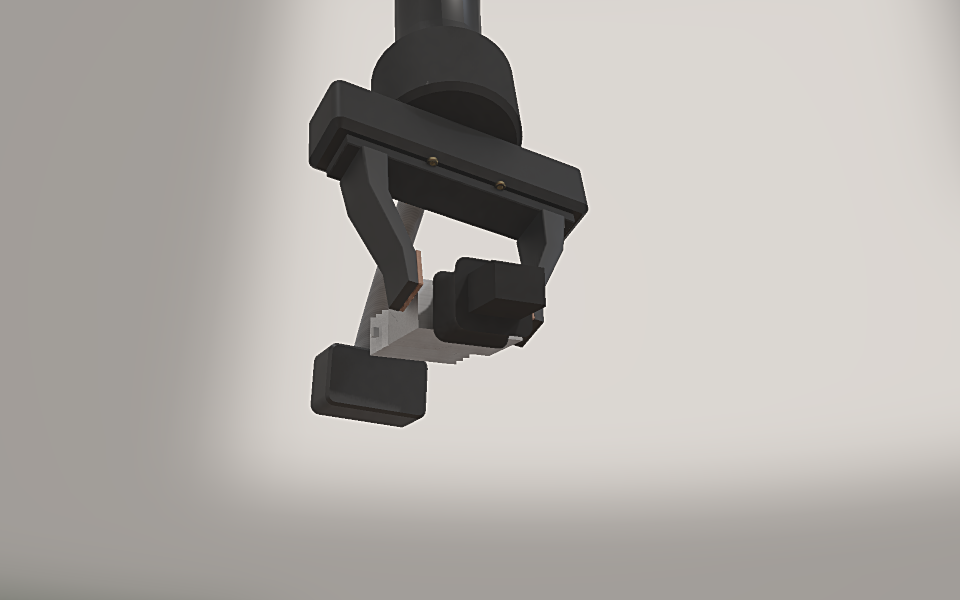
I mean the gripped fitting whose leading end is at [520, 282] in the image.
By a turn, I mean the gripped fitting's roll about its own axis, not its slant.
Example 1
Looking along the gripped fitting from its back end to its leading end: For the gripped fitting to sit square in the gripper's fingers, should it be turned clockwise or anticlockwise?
Anticlockwise

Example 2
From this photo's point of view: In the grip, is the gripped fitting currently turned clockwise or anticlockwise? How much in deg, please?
Anticlockwise, 9°
